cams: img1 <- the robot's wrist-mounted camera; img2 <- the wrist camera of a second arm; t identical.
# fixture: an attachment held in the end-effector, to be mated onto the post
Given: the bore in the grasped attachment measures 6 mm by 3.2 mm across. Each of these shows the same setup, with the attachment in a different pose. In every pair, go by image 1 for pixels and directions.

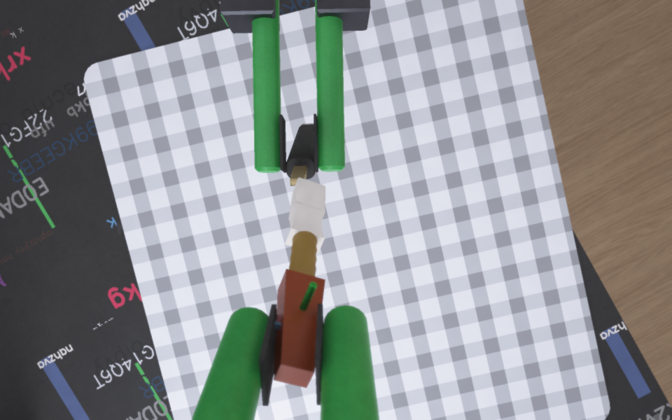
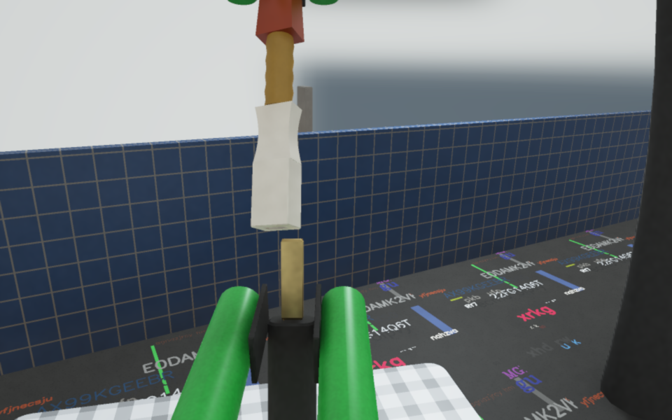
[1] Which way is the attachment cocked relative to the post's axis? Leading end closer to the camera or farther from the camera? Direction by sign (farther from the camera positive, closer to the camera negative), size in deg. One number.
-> -11.1

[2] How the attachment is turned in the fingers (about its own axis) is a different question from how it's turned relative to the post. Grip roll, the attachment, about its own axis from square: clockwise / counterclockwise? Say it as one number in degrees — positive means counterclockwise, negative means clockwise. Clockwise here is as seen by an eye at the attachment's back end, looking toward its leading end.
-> -21.2

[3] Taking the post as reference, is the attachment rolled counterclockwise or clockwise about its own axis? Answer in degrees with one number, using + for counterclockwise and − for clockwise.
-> -21.2

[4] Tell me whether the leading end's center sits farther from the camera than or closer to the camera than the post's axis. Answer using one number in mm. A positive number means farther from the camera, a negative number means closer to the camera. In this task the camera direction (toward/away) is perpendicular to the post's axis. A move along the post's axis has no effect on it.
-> 1.1

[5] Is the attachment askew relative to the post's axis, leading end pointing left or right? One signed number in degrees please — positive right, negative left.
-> -2.5
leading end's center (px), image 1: (308, 190)
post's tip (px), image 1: (297, 182)

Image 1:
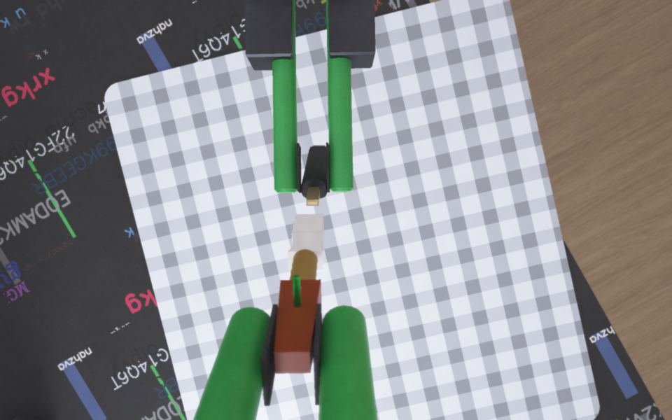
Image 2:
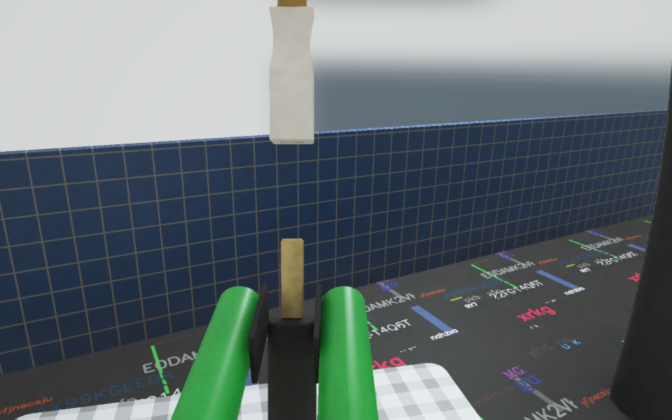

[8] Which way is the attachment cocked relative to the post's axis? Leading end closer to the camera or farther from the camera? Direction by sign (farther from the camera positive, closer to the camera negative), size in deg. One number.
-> 0.0

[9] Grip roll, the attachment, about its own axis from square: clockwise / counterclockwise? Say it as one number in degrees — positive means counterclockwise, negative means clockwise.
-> 0.0

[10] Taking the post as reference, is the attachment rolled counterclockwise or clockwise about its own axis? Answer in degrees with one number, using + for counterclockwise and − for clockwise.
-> 0.0

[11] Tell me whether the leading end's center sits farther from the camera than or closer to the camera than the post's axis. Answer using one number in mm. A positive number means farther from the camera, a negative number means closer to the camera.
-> 0.0

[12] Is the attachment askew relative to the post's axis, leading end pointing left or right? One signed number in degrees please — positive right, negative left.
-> 0.0
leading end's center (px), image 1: (309, 223)
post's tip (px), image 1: (312, 203)

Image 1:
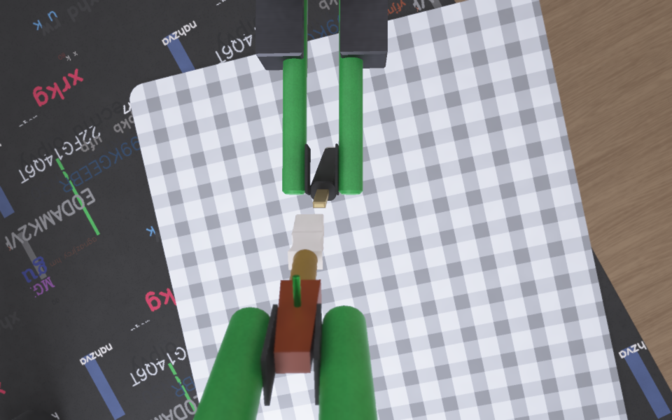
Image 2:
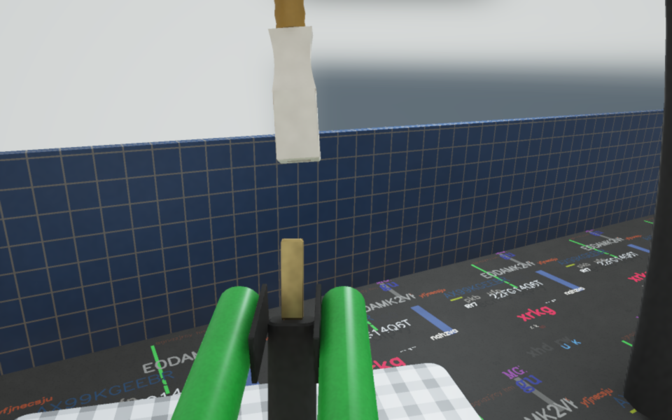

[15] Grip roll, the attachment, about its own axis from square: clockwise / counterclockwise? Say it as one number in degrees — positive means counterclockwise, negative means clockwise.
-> 0.0

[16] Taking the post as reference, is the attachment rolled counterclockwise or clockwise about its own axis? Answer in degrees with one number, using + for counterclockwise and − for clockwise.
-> -0.1

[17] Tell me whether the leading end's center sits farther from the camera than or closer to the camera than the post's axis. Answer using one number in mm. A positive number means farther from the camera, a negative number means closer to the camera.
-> 1.1

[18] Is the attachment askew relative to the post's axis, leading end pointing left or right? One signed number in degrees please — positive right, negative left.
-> -3.6
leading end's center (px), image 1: (309, 223)
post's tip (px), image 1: (319, 205)

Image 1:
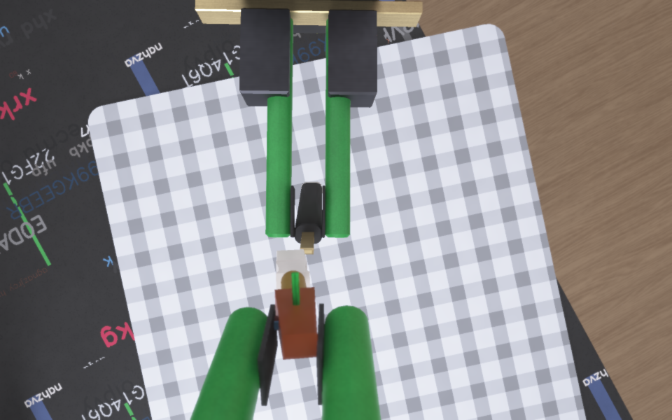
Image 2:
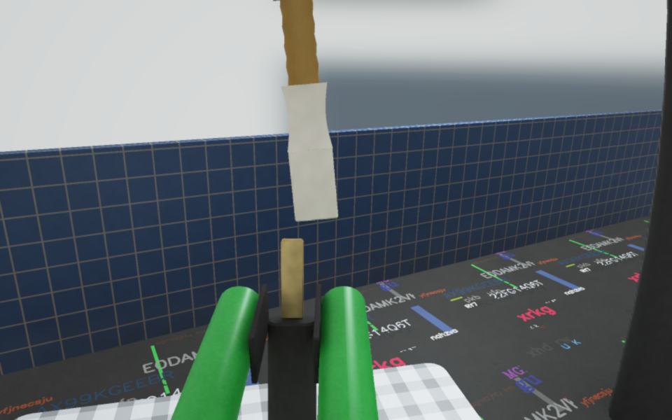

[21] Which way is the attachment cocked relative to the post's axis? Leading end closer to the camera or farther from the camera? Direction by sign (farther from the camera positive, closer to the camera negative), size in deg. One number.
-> 10.6

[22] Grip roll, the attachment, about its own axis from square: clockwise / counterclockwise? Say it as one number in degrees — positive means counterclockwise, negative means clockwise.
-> 0.7

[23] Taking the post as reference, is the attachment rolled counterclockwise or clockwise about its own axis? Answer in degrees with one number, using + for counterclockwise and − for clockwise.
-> 1.9

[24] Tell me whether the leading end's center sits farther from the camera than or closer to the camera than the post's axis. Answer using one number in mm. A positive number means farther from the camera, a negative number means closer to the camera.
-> 1.9

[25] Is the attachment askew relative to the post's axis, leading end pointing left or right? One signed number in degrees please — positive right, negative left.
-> -3.8
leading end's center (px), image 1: (290, 259)
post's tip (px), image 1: (306, 251)

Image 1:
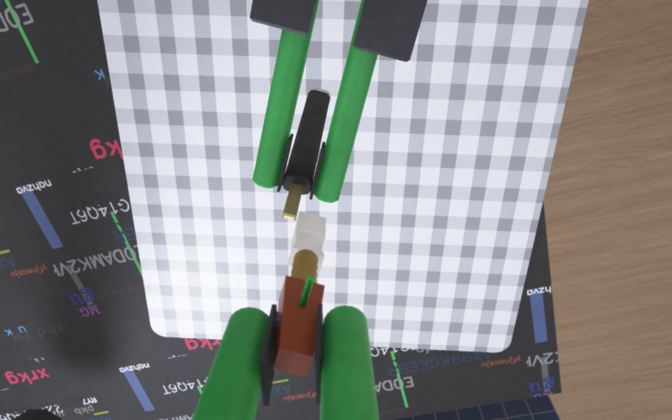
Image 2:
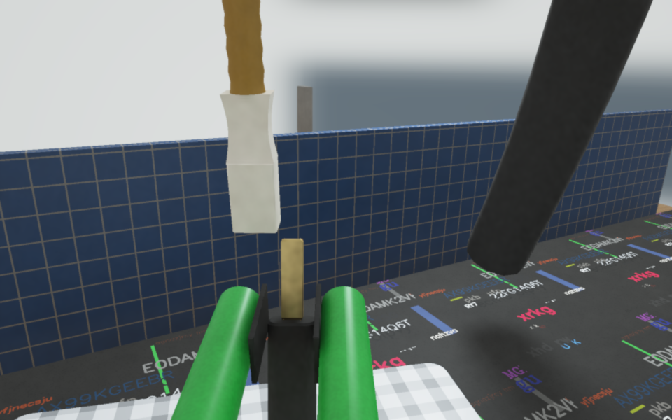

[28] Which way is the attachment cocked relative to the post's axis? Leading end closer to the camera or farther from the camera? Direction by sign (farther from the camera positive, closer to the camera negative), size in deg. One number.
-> 22.1

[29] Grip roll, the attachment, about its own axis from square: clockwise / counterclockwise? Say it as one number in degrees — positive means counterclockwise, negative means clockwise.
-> -17.2

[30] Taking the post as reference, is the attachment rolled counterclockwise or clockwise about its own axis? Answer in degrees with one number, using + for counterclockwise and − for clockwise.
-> -2.0

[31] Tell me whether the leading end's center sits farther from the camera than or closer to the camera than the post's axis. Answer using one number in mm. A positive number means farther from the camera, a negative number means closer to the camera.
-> -2.4

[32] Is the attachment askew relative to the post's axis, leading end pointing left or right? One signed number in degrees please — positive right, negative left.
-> -0.7
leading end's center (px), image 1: (310, 223)
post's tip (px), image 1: (289, 217)

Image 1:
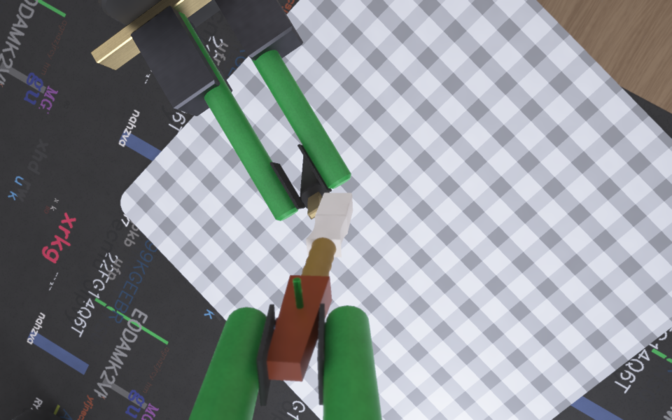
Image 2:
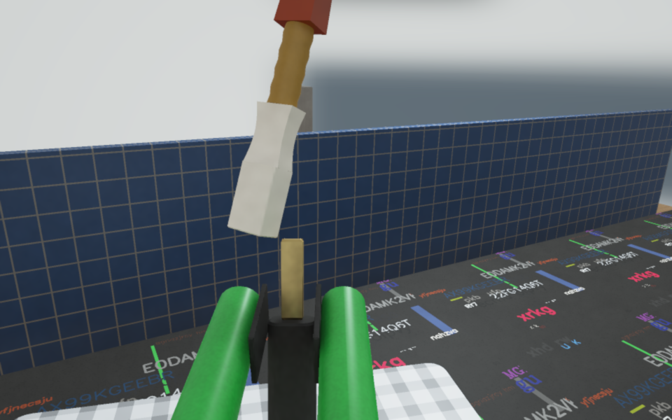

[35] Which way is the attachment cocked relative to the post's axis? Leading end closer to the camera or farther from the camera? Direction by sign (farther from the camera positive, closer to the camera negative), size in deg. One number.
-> -6.6

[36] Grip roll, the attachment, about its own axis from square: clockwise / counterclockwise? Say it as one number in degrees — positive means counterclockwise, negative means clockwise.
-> 2.8

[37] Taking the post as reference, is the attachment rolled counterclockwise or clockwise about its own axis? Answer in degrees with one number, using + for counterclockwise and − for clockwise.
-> -28.9

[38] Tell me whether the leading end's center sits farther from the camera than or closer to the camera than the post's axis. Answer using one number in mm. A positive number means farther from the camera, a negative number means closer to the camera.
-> -4.7

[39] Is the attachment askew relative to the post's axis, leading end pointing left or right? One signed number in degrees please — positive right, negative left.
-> 11.4
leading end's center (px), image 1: (338, 202)
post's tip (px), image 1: (315, 214)
